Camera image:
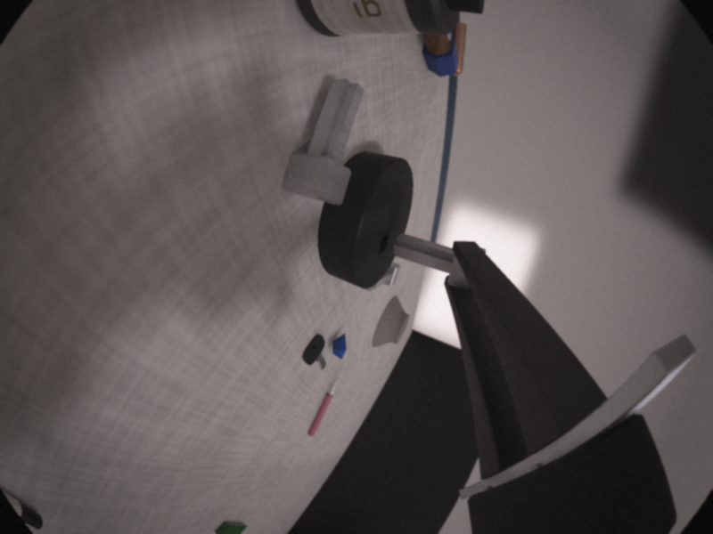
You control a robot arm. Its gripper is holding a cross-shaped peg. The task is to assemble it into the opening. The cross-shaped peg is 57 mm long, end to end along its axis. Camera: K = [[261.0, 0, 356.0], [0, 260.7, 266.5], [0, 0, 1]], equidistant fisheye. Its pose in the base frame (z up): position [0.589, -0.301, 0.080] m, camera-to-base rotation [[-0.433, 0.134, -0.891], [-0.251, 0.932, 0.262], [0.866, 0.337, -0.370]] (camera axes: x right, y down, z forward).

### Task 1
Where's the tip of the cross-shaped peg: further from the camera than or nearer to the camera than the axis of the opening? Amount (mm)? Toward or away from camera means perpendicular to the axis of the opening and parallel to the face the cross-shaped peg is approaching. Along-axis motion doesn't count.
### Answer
Can't tell exactly from this view: somewhere between 2.0 mm nearer and 8.0 mm further. I'd look again from closer, or from another side.
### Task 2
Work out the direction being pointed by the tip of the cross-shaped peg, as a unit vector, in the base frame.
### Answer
[-0.06, 0.04, -1.00]
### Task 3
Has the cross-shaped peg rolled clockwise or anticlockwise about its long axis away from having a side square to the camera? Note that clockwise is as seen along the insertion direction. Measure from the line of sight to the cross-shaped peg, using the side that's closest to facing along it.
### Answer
anticlockwise
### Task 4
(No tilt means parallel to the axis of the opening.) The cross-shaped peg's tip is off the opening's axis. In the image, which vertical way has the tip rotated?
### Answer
Down
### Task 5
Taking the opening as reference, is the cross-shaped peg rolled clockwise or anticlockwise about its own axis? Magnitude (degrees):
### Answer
34 degrees clockwise
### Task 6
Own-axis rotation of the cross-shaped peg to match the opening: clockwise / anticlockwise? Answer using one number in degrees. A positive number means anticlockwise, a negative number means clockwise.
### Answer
34
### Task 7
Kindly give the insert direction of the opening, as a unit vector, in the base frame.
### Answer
[0.00, 0.00, -1.00]
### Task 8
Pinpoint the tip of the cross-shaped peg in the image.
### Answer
(398,244)
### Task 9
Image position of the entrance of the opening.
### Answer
(384,244)
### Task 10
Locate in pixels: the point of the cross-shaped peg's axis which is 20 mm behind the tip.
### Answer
(426,253)
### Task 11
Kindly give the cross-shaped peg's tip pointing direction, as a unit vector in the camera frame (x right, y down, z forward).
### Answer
[-0.85, -0.30, 0.44]
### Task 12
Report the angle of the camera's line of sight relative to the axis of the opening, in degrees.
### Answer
72
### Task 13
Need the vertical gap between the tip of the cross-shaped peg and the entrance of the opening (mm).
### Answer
9.6
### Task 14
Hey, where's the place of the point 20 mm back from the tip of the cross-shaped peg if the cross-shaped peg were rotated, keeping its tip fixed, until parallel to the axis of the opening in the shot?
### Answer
(426,254)
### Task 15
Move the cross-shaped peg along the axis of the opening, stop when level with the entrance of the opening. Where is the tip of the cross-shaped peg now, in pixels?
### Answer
(385,240)
